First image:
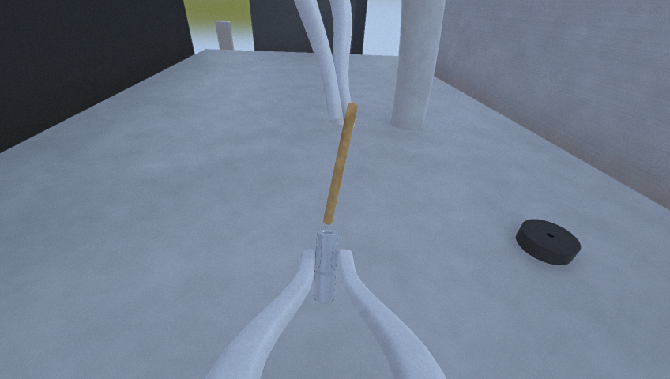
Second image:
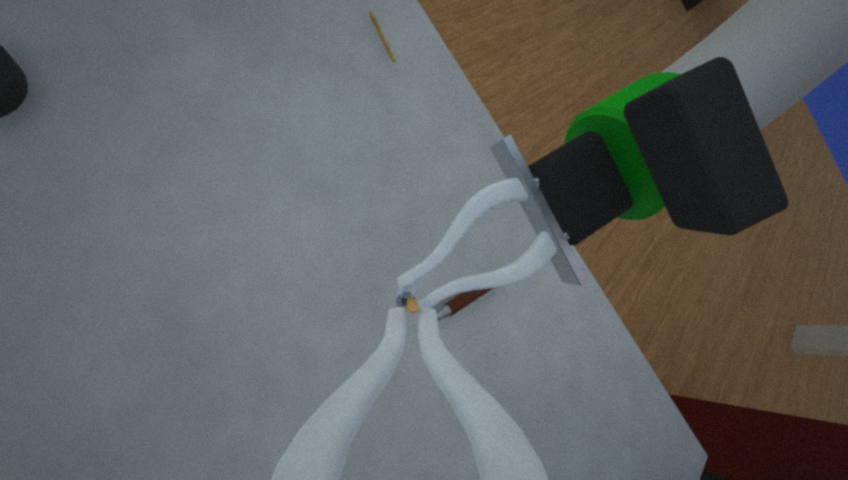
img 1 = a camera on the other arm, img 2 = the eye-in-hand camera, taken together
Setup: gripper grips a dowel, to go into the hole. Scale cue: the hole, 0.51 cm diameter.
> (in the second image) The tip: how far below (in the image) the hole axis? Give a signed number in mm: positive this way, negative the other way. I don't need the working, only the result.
-1
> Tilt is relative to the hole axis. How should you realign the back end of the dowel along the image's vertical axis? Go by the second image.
Tilt it down
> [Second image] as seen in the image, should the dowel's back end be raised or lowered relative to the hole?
it should be lowered.
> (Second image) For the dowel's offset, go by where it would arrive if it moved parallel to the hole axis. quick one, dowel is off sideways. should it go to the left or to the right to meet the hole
to the left
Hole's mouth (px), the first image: [327, 232]
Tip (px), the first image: [327, 223]
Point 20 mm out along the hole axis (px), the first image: [330, 188]
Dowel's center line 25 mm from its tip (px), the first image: [339, 168]
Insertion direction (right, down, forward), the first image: [-0.06, 0.99, 0.09]
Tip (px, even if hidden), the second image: [411, 301]
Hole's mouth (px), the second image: [406, 301]
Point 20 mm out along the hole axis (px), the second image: [405, 311]
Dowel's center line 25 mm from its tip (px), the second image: [411, 303]
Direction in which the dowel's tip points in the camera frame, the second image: [-0.04, 0.13, 0.99]
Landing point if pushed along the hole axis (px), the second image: [411, 299]
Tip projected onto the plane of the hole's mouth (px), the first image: [326, 233]
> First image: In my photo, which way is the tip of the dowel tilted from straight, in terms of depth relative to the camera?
Away from the camera
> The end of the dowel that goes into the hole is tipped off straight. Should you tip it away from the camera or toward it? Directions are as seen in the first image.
toward
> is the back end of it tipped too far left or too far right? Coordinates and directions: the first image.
right
